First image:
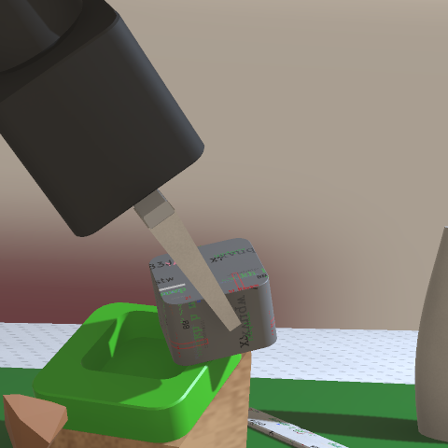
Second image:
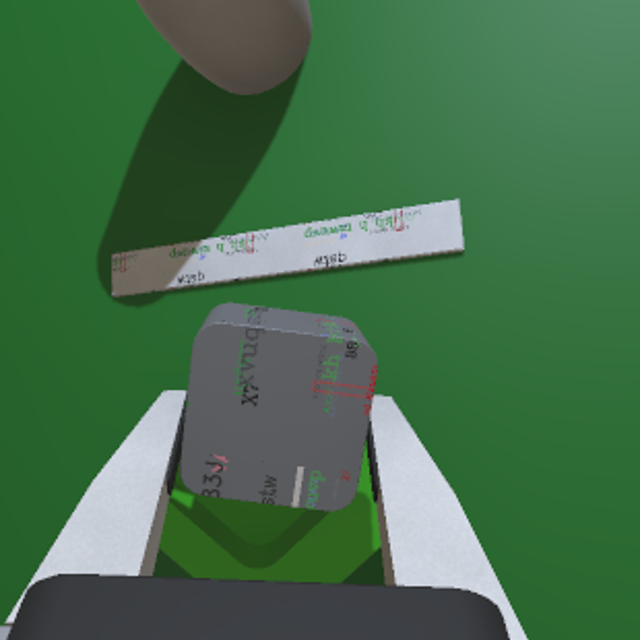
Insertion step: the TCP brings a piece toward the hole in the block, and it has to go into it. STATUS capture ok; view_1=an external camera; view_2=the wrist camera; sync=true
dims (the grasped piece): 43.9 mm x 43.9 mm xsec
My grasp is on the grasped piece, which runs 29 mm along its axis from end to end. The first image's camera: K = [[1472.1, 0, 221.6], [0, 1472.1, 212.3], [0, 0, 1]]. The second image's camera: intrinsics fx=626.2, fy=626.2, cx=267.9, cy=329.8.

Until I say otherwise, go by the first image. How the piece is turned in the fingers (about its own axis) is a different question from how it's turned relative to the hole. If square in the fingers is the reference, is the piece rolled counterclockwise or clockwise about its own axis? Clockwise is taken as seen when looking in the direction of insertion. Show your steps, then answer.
Across its leading end, its midline runs from [166, 342] to [267, 318]
Square in the fingers, that would run from [167, 345] to [265, 315]
So it's rolled about 7° clockwise
Answer: Clockwise

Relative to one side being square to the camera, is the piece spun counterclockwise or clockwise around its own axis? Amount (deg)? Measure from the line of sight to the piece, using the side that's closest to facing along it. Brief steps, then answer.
Across its leading end, its midline runs from [166, 342] to [267, 318]
Square to the camera, that would run from [165, 338] to [268, 321]
So it's rolled about 8° counterclockwise
Answer: Counterclockwise, 8°
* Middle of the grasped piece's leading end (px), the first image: [217, 330]
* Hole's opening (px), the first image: [149, 343]
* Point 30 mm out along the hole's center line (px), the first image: [137, 281]
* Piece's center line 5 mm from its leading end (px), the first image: [215, 320]
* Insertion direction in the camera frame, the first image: [0.14, 0.88, 0.45]
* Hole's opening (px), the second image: [255, 477]
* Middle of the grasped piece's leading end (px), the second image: [276, 385]
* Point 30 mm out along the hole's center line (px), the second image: [252, 529]
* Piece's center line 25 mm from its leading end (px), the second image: [276, 414]
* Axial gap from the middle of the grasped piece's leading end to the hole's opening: 0.2 mm
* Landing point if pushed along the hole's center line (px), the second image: [276, 384]
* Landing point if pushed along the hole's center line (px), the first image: [217, 330]
